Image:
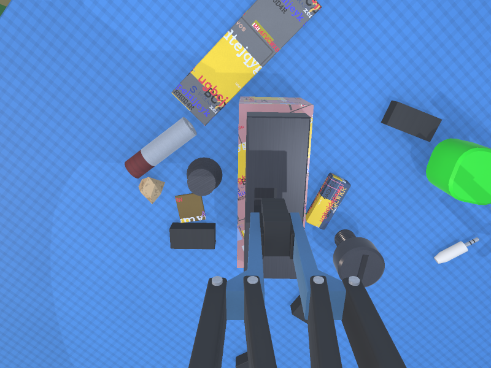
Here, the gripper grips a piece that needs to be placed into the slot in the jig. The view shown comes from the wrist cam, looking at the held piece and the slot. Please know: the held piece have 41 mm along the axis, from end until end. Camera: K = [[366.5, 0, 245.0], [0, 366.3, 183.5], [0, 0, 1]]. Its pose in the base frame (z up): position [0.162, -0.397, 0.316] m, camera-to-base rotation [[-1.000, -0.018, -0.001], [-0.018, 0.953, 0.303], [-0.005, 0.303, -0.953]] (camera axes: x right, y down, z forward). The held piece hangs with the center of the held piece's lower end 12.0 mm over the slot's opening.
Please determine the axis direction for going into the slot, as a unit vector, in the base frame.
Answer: [0.00, 0.00, -1.00]
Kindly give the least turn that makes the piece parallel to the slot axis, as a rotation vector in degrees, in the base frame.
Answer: [-2, 0, 0]
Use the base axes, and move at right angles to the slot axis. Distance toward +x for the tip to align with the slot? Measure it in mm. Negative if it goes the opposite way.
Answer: 4.1
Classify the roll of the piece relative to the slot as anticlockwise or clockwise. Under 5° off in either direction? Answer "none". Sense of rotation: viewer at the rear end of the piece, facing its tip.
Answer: none
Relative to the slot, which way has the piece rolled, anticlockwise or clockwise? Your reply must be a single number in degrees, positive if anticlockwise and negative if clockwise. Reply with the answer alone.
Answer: 1
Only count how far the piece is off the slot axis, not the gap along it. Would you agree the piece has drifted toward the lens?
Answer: No
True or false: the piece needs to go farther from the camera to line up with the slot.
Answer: False
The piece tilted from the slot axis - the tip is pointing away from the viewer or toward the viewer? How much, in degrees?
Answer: Away, 2°
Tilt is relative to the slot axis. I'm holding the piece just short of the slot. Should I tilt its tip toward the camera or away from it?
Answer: Toward the camera.
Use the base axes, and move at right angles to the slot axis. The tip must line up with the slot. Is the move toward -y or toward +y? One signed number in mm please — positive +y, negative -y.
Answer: -2.6
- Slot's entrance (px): [265, 202]
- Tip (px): [272, 213]
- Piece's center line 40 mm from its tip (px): [277, 238]
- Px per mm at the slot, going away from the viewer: 1.4
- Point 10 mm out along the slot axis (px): [266, 208]
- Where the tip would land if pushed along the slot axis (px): [271, 206]
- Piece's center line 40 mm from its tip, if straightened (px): [277, 241]
